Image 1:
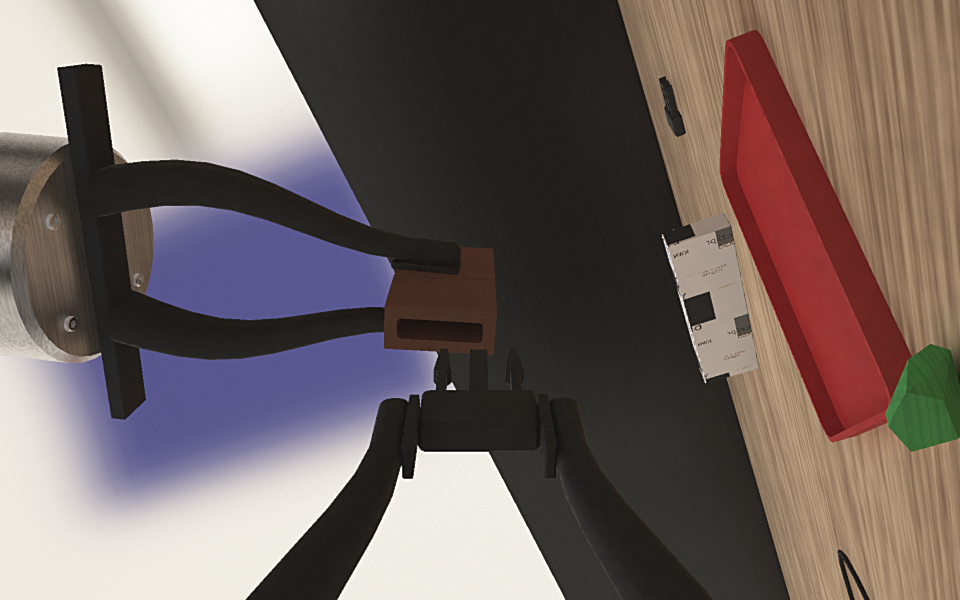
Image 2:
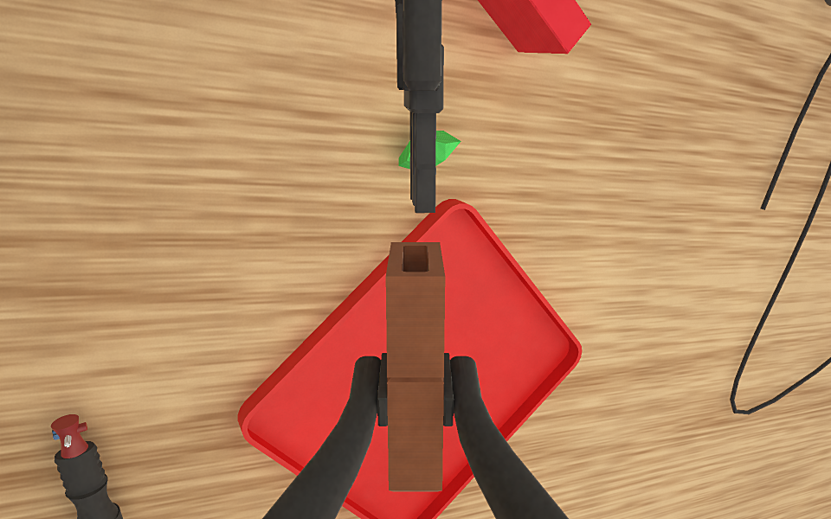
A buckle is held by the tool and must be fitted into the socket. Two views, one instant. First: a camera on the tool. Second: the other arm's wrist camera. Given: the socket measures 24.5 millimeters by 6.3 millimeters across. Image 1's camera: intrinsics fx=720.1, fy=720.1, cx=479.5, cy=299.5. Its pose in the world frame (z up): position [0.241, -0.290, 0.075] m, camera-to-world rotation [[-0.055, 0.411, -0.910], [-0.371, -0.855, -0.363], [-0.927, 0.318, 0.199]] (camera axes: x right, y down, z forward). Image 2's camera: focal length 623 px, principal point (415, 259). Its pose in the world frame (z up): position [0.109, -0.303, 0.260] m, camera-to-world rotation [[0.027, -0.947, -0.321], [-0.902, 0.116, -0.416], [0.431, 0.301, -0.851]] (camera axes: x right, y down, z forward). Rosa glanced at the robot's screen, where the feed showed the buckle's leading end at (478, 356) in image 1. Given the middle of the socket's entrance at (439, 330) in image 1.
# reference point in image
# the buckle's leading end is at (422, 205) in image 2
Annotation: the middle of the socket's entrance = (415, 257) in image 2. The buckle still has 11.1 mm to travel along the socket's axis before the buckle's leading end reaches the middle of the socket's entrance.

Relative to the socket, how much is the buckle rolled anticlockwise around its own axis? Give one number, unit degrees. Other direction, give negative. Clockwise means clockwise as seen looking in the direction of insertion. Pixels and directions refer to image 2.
4
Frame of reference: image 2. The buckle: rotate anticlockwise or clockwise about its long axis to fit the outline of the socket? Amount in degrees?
clockwise, 4 degrees
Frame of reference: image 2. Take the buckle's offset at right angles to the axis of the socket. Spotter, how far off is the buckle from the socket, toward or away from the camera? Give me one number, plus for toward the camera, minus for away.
-11.1 mm
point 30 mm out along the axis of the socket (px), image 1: (433, 383)
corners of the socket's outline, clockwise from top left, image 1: (396, 318), (483, 323), (482, 343), (396, 338)
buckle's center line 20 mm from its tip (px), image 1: (478, 394)
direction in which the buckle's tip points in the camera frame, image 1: [0.00, -0.39, 0.92]
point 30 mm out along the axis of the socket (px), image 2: (415, 134)
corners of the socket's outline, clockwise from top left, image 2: (403, 245), (427, 245), (429, 271), (401, 271)
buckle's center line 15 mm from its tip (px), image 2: (422, 146)
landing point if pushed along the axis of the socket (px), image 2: (422, 246)
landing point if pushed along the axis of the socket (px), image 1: (478, 338)
